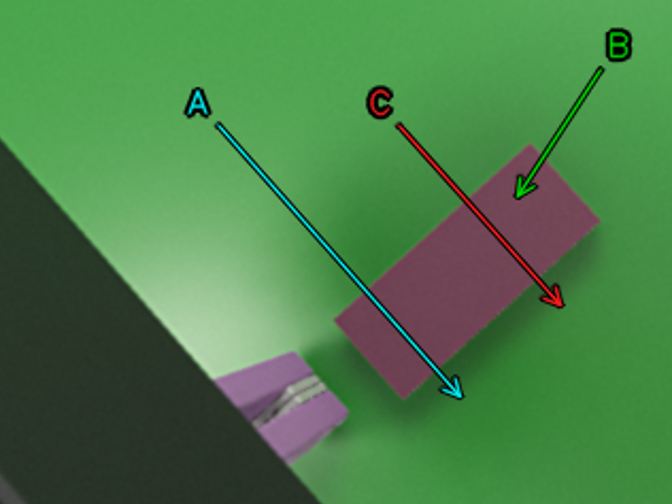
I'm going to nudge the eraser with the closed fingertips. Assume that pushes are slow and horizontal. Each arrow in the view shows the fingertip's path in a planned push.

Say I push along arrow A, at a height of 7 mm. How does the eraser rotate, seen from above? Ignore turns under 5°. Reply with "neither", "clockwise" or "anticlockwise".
anticlockwise
